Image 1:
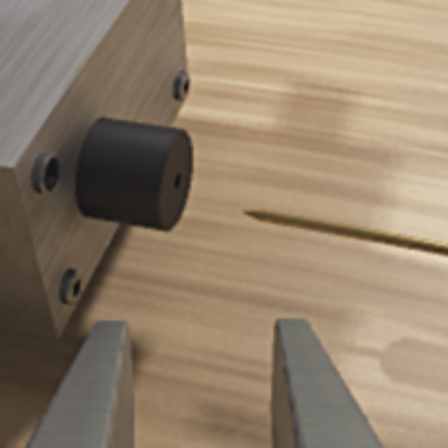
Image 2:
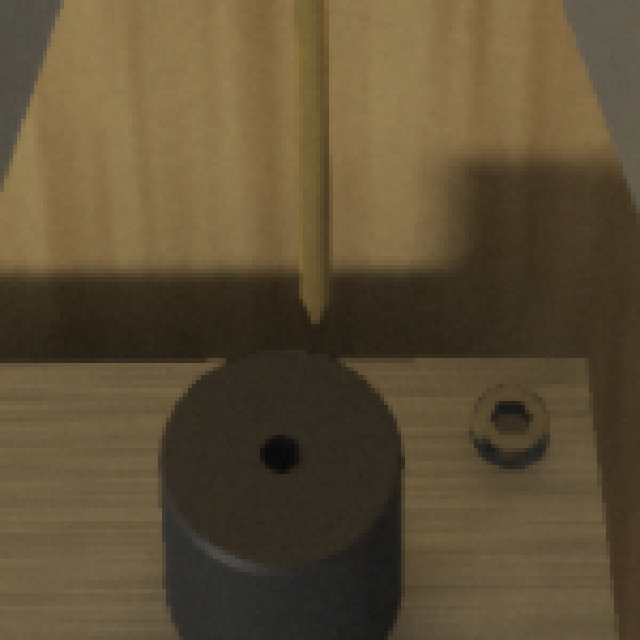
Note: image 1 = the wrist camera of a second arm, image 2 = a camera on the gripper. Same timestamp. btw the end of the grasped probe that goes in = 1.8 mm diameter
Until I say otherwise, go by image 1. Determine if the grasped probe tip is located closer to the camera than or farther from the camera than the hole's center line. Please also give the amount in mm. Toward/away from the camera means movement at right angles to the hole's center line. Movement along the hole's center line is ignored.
0.5 mm closer
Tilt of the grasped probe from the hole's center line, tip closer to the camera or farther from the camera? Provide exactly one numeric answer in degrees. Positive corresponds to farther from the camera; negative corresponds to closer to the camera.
0
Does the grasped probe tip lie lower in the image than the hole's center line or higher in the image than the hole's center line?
Lower
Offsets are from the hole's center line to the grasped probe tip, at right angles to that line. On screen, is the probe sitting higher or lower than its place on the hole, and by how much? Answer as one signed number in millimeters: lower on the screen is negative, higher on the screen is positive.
-2.7 mm
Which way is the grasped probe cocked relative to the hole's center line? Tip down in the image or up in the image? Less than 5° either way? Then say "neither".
neither
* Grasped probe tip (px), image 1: (242, 211)
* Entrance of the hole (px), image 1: (177, 181)
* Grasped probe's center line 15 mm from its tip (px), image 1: (349, 231)
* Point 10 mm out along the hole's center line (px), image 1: (246, 192)
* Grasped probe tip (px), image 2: (316, 322)
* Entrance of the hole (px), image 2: (281, 454)
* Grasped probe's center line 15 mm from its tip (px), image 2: (313, 152)
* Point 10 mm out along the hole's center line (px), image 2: (278, 348)
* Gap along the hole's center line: 10.1 mm
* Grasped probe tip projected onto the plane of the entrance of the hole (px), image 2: (317, 430)
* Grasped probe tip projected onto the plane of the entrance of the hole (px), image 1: (173, 199)
